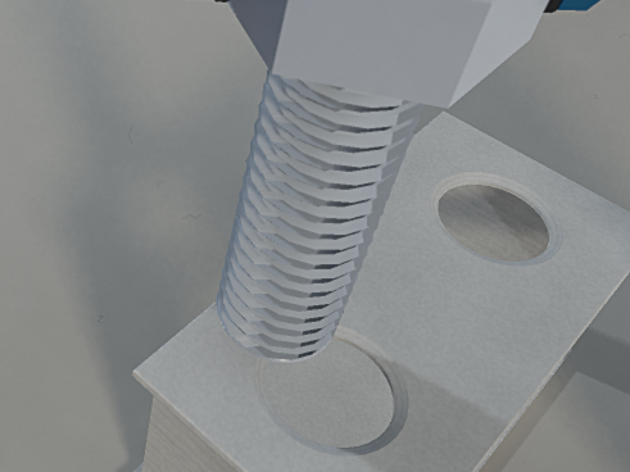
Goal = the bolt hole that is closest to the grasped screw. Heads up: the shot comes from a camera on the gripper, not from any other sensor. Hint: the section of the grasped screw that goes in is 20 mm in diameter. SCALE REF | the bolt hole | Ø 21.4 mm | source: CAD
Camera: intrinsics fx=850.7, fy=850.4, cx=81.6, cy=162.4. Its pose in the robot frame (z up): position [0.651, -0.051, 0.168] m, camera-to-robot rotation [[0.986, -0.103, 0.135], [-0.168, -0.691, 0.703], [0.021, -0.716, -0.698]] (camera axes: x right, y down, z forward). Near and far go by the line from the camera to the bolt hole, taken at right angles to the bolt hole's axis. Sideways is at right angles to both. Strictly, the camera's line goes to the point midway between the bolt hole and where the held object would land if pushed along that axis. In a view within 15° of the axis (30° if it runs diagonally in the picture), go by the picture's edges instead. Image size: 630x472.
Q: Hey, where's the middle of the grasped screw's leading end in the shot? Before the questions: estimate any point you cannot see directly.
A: [274, 314]
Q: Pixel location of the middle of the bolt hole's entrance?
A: [330, 384]
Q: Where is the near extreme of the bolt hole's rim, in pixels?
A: [313, 437]
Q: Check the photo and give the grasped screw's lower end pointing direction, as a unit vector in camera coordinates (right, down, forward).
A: [-0.02, 0.72, 0.70]
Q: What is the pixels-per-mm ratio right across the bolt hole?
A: 6.4
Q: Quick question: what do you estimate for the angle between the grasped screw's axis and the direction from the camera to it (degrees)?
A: 38°
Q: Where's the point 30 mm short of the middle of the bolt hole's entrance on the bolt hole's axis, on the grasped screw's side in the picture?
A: [378, 270]
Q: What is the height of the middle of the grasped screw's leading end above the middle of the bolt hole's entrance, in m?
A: 0.0077 m
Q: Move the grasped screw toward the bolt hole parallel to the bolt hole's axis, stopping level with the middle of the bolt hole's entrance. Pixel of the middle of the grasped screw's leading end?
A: [266, 341]
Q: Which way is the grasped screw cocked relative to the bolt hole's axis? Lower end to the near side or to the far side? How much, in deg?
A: 0°
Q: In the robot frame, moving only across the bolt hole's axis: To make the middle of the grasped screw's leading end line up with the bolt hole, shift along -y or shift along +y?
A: -y
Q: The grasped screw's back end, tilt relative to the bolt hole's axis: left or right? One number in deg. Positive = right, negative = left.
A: 0
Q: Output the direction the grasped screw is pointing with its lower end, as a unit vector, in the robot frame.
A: [0.00, 0.00, -1.00]
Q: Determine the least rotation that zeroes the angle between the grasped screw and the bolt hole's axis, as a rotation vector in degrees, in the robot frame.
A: [0, 0, 0]
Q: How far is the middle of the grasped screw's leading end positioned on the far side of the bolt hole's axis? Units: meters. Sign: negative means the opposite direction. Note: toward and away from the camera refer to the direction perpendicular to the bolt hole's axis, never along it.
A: +0.0034
